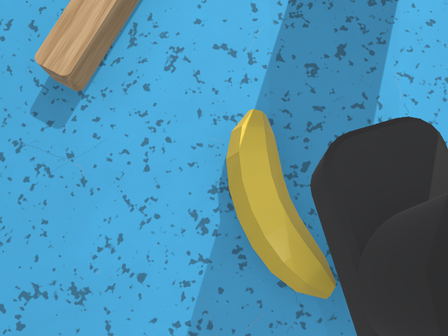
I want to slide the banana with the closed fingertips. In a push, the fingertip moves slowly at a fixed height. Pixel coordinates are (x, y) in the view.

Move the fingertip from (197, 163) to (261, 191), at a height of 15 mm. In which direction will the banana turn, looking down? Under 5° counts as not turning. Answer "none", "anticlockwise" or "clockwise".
clockwise
